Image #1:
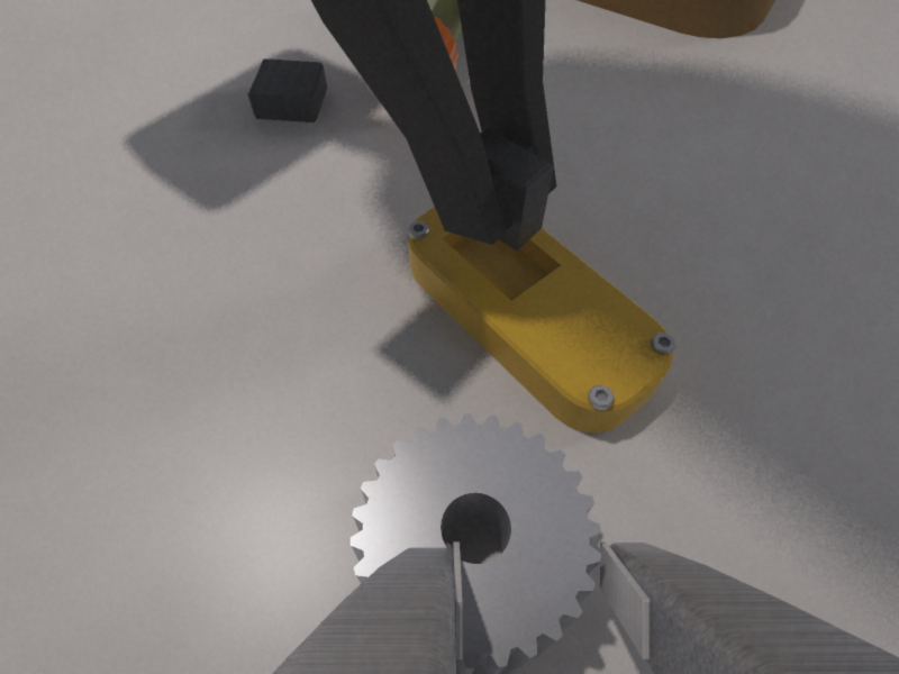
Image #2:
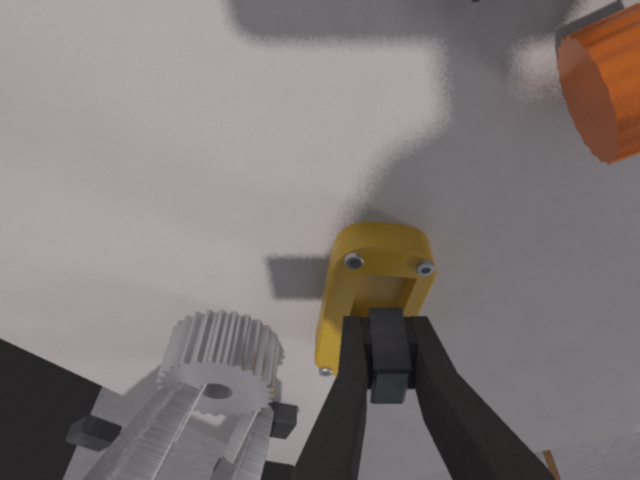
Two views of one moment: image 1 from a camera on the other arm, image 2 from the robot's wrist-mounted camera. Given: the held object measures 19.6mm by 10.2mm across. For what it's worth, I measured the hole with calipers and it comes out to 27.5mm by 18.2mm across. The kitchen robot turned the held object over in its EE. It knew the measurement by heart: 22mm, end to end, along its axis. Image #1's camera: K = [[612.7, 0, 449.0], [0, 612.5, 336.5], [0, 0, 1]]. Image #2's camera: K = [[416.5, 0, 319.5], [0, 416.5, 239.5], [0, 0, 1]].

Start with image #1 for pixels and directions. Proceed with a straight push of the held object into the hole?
Not yet. Roll the held object 9 deg clockwise, as seen from its tail end. Then slide it straight in.
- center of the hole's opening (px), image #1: [500, 251]
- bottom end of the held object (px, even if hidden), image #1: [498, 223]
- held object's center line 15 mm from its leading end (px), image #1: [503, 178]
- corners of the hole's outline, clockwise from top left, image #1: [442, 238], [491, 207], [561, 265], [511, 300]
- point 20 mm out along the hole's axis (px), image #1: [507, 197]
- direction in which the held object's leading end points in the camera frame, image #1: [-0.01, 0.54, 0.84]
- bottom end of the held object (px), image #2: [382, 324]
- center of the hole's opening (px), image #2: [380, 302]
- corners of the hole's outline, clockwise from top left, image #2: [361, 273], [417, 278], [396, 328], [347, 323]
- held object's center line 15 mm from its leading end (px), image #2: [387, 366]
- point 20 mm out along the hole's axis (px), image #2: [385, 354]
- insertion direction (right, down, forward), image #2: [0.02, -0.68, 0.73]
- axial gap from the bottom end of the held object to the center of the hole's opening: 10 mm
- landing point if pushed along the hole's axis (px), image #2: [380, 299]
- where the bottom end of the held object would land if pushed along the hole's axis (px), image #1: [495, 248]
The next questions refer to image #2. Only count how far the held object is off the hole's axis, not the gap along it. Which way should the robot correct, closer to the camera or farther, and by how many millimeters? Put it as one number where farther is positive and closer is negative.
+2 mm
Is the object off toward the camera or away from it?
toward
